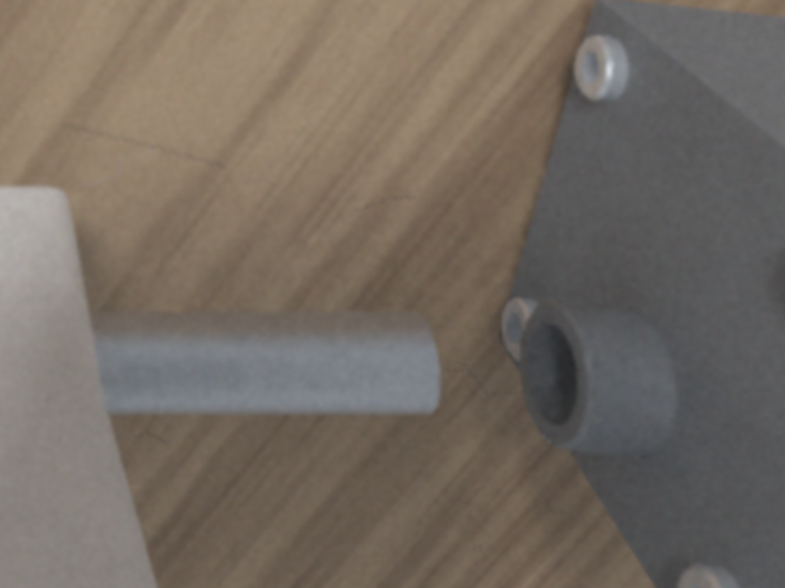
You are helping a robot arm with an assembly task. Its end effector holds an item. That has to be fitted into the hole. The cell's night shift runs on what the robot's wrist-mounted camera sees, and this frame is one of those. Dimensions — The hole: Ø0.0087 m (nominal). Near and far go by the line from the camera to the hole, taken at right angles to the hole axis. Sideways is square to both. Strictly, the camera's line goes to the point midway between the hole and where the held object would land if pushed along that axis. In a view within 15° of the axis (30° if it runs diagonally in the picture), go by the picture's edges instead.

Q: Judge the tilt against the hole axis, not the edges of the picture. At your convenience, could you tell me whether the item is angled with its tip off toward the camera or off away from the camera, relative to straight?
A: Toward
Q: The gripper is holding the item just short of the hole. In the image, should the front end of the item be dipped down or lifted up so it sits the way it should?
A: down
